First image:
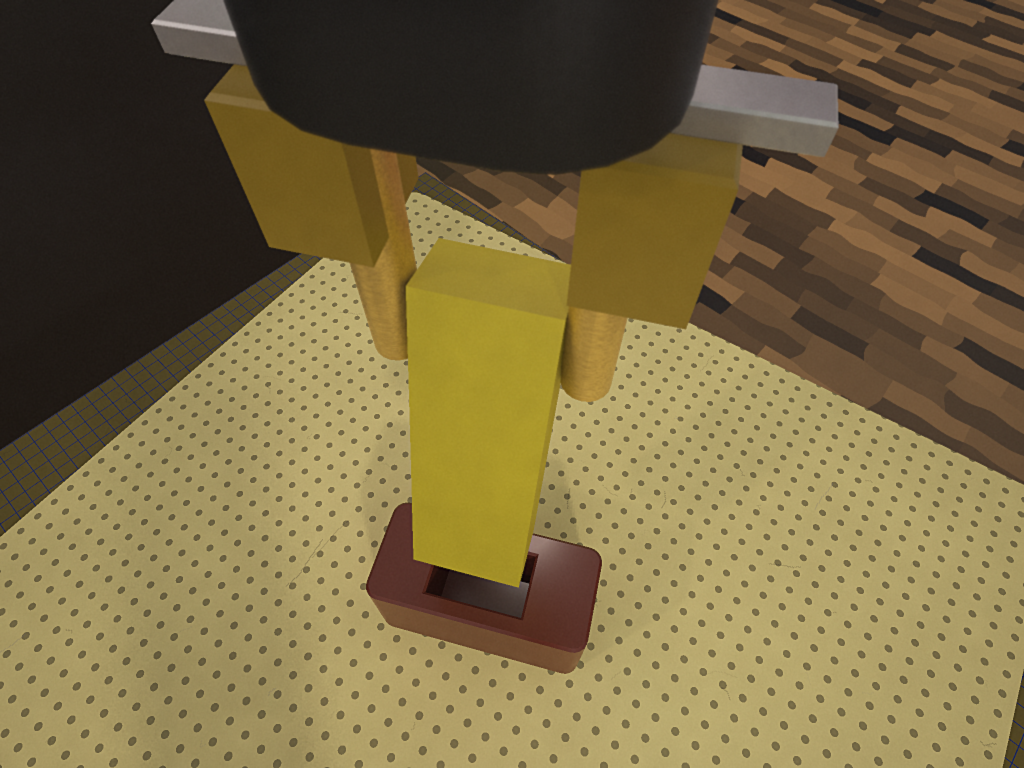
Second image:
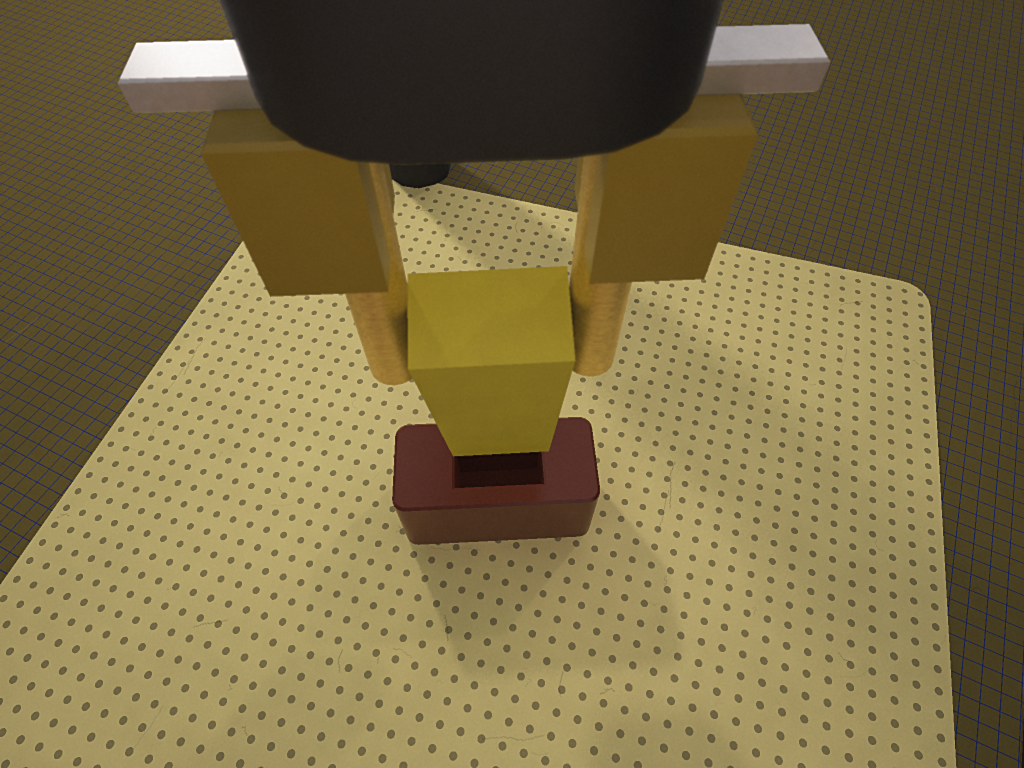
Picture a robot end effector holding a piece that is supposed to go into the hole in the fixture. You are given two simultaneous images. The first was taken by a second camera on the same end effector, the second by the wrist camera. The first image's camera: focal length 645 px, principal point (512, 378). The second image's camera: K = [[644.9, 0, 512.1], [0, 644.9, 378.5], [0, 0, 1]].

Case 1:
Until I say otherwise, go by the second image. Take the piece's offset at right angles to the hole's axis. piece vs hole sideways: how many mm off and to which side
1.1 mm, right
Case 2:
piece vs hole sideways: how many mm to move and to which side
1.1 mm, left
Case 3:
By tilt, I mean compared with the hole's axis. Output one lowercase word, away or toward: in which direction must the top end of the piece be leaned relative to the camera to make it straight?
away
